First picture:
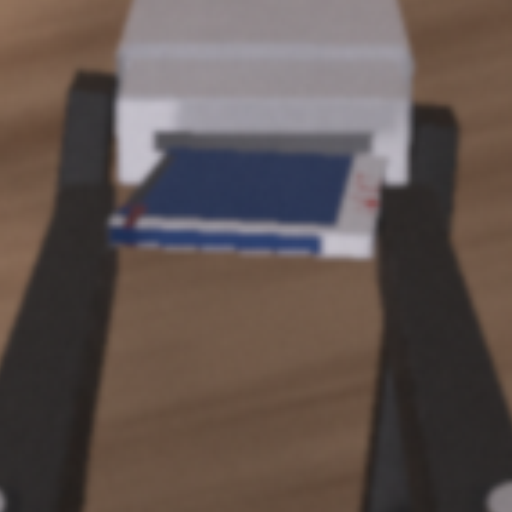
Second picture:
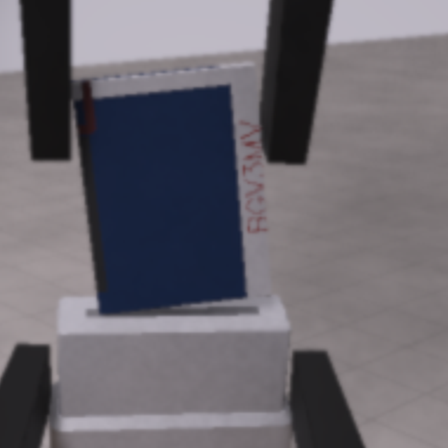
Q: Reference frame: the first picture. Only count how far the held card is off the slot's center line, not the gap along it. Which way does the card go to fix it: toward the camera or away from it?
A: Toward the camera, 1.2 mm.

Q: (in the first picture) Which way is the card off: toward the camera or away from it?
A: Away from the camera, 1.2 mm.

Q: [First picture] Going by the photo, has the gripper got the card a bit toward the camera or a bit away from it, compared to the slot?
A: A bit away from the camera, 1.2 mm.

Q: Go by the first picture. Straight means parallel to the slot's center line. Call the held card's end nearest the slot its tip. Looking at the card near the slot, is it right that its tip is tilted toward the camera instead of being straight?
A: No

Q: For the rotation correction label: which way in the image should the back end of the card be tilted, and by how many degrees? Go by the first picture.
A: Right, 6°

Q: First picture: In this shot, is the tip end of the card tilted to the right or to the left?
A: It's tilted to the right.

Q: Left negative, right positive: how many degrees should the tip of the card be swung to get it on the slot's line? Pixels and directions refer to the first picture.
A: -6°

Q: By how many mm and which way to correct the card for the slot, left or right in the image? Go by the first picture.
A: 1.5 mm left

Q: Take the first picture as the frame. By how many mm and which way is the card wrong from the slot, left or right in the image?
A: 1.5 mm right
